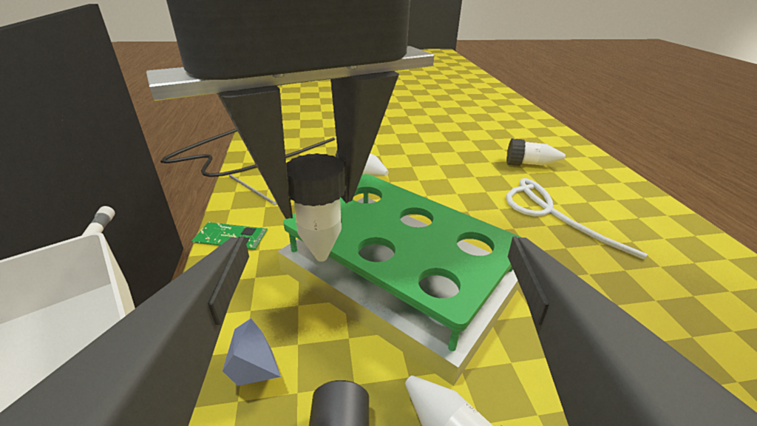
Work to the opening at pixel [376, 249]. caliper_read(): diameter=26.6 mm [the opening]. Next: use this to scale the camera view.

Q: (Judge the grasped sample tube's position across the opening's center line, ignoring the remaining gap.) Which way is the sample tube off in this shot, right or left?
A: It's off to the left.
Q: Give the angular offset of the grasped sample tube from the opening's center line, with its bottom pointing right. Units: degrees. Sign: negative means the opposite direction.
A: 0
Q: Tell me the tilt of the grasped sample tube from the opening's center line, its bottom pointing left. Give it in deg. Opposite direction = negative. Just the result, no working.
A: 0
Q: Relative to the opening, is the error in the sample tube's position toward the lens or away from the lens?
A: Toward the lens
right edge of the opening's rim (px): (395, 248)
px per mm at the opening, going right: 1.4
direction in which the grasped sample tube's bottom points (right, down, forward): [-0.03, 0.82, 0.57]
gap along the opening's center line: 7.8 mm
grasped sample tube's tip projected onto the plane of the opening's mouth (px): (322, 267)
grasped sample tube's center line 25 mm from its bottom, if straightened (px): (319, 226)
